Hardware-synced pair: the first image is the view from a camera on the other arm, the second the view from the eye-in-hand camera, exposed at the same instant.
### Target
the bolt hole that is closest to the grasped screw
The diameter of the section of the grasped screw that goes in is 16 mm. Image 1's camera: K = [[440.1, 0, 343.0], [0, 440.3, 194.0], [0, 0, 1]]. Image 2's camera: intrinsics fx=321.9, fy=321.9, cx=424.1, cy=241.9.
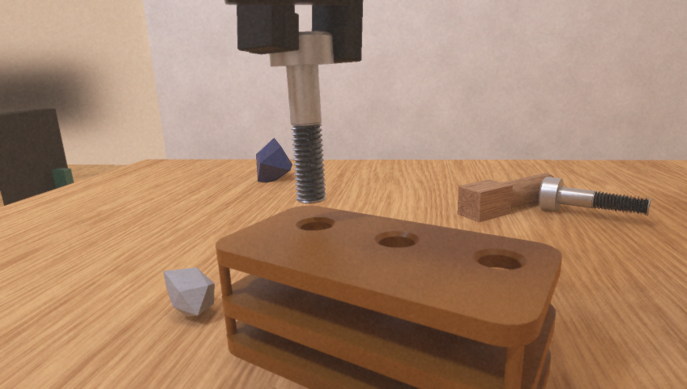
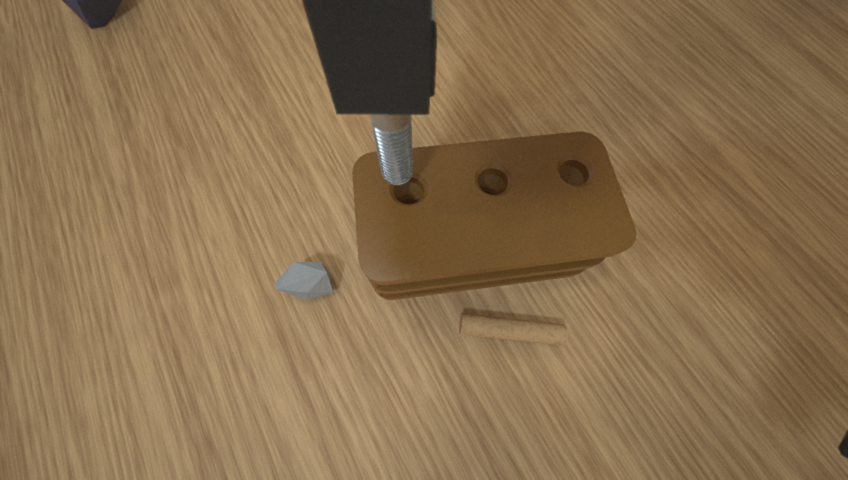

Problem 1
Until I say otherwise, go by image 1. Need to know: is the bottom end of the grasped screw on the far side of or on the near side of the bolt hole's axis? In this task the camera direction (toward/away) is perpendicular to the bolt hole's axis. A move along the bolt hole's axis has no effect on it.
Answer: far side
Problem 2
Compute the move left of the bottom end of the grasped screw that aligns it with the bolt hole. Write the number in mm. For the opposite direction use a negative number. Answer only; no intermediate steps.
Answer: -1.6
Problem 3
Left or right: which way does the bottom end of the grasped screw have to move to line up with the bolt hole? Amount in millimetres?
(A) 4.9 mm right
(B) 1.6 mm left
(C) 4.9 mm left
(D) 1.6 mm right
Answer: D
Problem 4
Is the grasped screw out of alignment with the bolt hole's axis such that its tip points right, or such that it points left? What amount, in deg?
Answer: 0.6 degrees right
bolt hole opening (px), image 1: [315, 223]
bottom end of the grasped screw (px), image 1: [311, 199]
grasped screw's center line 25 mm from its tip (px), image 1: [308, 152]
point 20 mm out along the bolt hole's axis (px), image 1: [313, 186]
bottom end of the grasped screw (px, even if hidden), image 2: [397, 171]
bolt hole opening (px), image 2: [408, 188]
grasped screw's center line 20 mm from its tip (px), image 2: [394, 147]
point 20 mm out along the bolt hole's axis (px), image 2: [407, 168]
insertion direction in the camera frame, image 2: [-0.03, 0.33, 0.94]
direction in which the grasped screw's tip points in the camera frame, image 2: [-0.02, 0.33, 0.95]
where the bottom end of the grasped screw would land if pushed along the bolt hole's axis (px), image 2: [398, 183]
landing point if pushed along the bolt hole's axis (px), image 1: [312, 219]
